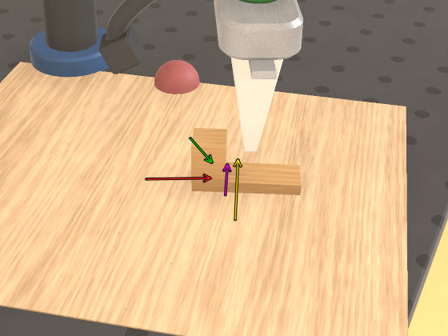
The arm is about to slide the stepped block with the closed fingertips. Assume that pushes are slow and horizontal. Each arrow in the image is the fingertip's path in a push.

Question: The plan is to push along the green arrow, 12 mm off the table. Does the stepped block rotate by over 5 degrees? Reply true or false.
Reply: true
